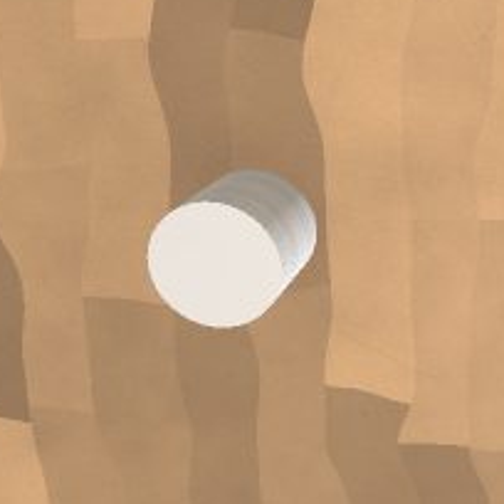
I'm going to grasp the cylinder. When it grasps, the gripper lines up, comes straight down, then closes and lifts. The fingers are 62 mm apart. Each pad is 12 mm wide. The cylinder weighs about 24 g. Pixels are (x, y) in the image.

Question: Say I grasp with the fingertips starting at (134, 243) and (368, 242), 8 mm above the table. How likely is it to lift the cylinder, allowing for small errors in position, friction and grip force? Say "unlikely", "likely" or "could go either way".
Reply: likely
